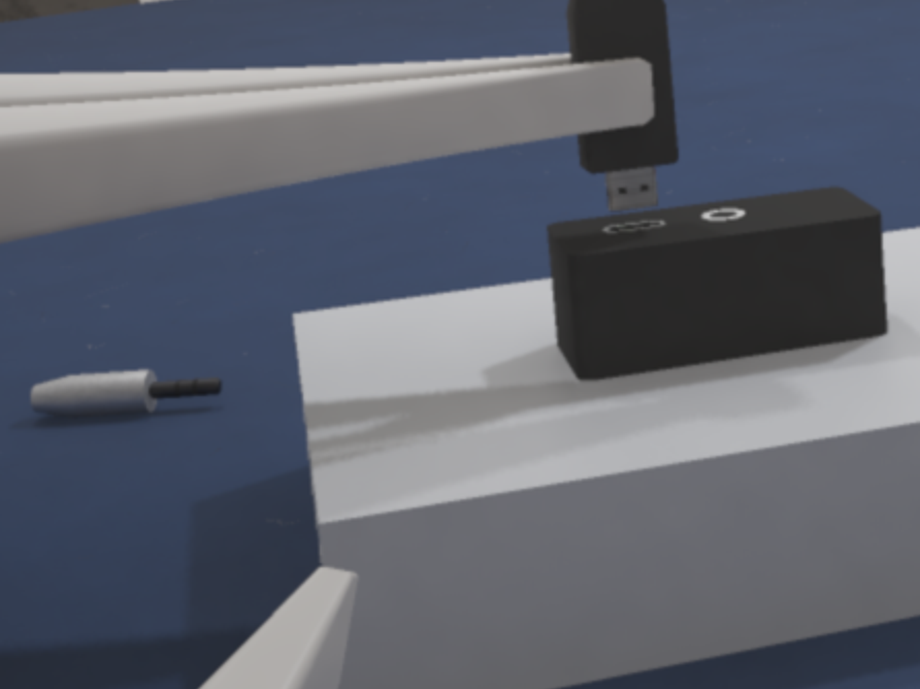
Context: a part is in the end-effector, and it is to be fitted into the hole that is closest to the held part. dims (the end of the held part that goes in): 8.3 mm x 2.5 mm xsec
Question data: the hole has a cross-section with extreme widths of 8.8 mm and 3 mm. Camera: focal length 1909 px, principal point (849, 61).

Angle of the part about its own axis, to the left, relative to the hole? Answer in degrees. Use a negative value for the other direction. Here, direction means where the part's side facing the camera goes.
-2
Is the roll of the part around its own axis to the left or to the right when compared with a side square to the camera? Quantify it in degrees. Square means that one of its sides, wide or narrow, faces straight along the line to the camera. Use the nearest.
12° right
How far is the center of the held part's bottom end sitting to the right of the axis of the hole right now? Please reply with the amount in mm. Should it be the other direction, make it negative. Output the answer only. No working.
0.1
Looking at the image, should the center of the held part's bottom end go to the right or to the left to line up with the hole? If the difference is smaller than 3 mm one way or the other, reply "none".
none
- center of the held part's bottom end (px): (633, 208)
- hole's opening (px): (634, 226)
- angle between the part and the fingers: 89°
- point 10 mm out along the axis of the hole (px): (629, 166)
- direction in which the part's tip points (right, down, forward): [0.07, 0.99, 0.12]
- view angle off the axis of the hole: 77°
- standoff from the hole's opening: 3.1 mm
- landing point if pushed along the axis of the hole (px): (634, 226)
